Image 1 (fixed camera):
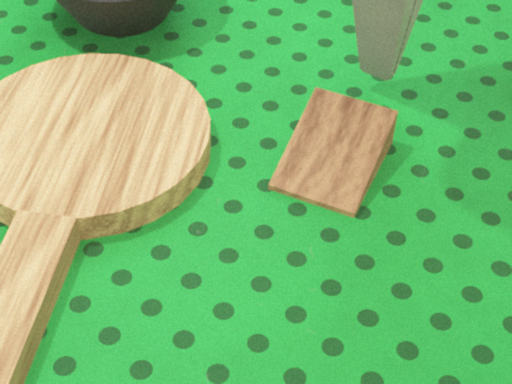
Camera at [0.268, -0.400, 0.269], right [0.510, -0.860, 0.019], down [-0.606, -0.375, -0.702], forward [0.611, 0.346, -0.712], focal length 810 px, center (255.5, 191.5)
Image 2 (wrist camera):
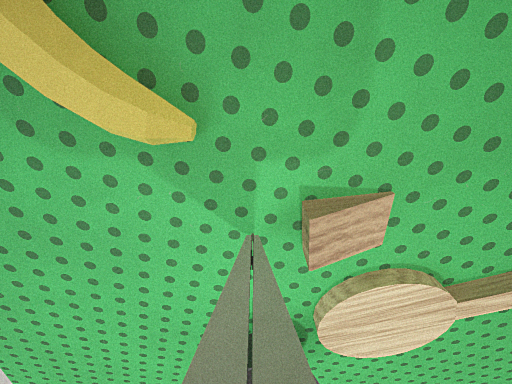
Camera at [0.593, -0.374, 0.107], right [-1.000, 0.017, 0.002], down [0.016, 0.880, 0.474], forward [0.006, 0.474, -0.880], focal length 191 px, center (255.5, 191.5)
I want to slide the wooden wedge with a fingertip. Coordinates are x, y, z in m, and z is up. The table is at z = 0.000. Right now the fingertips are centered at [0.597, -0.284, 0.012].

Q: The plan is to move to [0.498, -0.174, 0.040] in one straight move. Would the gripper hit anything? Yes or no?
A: No

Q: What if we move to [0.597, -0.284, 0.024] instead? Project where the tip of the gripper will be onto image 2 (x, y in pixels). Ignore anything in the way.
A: [252, 257]

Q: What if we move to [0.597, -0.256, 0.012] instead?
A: [253, 272]

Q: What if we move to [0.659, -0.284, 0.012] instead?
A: [158, 244]
